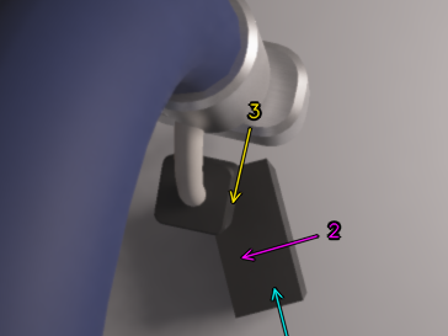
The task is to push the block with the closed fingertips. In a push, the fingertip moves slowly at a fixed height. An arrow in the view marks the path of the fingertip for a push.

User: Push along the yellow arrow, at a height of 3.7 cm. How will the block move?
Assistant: It slides, and turns counterclockwise by about 10° (seen from above).

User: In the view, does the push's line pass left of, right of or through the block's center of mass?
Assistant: Left of it

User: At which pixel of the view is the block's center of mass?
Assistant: [257, 237]

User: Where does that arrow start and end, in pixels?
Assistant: From [250, 128] to [233, 201]
